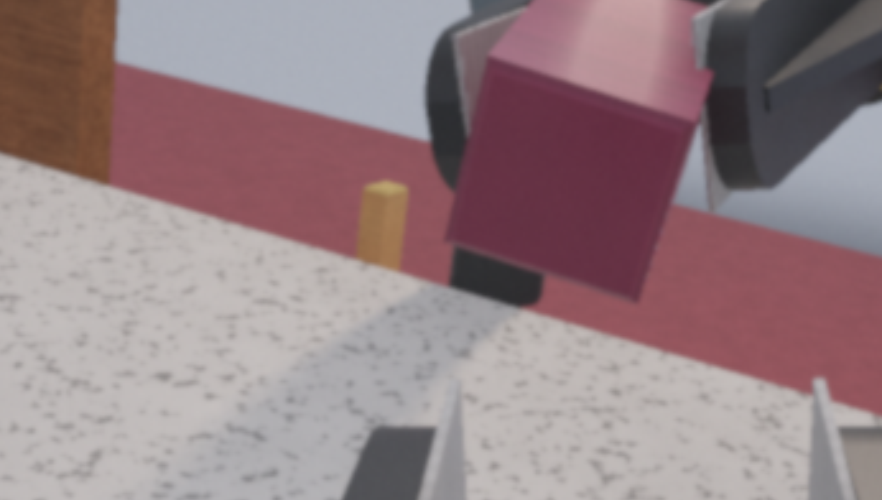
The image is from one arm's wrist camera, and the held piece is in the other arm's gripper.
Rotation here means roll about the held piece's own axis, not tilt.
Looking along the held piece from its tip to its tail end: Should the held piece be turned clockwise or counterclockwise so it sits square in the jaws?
counterclockwise
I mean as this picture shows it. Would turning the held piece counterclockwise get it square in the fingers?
yes
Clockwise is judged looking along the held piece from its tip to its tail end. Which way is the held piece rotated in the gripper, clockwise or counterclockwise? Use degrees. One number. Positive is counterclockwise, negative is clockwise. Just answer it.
-24
